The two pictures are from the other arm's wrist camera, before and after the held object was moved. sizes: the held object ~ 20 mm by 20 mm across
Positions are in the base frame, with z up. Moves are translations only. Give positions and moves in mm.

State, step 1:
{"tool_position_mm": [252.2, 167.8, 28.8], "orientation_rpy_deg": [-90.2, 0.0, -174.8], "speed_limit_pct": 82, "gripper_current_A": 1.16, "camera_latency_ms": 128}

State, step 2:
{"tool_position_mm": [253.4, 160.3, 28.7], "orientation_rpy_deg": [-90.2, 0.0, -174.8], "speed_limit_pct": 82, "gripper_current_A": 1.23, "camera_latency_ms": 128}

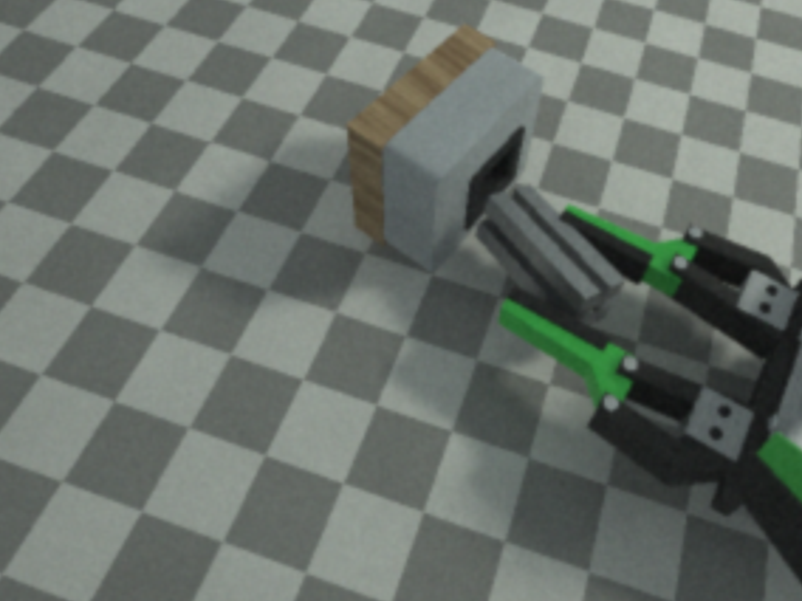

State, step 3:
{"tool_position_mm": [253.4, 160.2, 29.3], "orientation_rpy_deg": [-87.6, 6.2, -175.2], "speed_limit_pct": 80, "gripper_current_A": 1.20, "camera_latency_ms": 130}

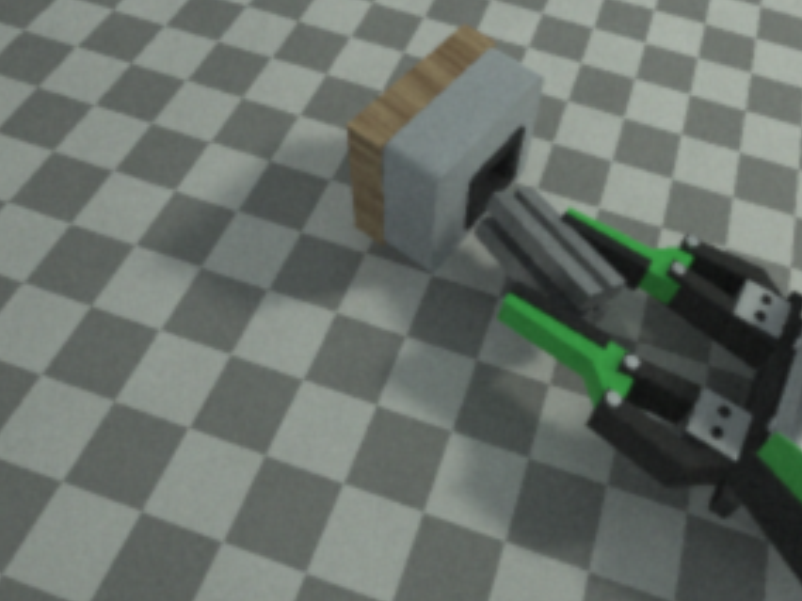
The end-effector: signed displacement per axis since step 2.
[0.0, -0.1, 0.6]
